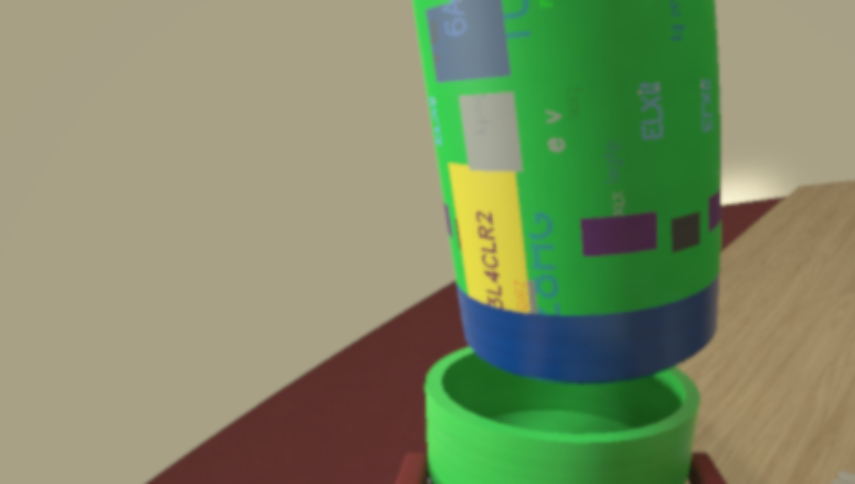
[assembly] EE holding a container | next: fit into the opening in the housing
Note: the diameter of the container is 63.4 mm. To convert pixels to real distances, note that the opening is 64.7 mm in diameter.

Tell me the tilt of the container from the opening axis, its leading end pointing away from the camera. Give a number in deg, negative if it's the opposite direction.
9

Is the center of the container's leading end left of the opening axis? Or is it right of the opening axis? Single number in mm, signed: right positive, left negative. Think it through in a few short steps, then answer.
Leading end at [591, 324], opening at [563, 379]
Gap along the axis ≈ 16.2 mm
Pushed straight in, it lands at [586, 384]
Its miss has a component of 23.2 px right
Scale that way ≈ 3.8 px/mm
Offset = 23.2 / 3.8 = 6.1 mm
Answer: 6.1

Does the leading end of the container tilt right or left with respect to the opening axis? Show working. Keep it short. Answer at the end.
Leading end at [591, 324]
50 mm back along its center line: [576, 124]
If it were straight, that would be at [601, 123]
The difference has a component of 24.5 px left
At about 4.4 px/mm, that's 24.5 / 4.4 = 5.6 mm
Its rear end leans asin(5.6 / 50) = 6° that way, so its leading end points right
Answer: right
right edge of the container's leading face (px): [707, 322]
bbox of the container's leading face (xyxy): [474, 281, 708, 384]
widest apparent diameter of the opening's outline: 244 px
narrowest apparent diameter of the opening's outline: 91 px
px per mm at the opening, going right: 3.8
